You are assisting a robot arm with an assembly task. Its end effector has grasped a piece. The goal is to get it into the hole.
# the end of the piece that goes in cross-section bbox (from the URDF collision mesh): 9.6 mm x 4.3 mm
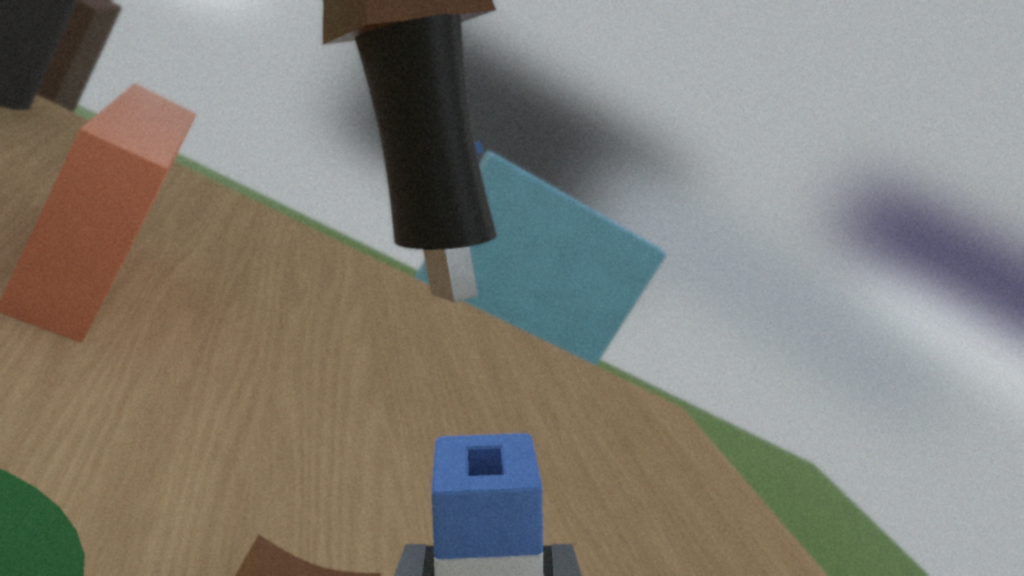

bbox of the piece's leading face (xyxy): [432, 289, 476, 302]
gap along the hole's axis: 25.8 mm

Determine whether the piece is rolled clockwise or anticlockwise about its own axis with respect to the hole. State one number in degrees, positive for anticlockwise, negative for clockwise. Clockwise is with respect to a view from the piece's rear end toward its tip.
+26

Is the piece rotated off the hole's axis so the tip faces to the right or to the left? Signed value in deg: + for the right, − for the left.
+8

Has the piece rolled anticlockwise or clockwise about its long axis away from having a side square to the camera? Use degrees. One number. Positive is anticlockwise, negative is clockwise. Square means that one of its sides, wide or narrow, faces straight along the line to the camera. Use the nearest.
+23
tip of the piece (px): (454, 295)
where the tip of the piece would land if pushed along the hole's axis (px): (458, 438)
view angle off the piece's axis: 77°

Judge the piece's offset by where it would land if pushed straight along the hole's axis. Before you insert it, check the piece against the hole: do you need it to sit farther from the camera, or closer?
Closer

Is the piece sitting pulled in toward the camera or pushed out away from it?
Pushed out away from the camera, 9.4 mm.
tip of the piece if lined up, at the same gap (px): (481, 308)
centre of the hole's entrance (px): (485, 459)
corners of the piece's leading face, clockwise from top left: (432, 295), (453, 289), (476, 296), (454, 302)

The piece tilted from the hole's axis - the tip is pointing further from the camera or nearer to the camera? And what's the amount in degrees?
further, 1°
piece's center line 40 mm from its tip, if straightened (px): (446, 51)
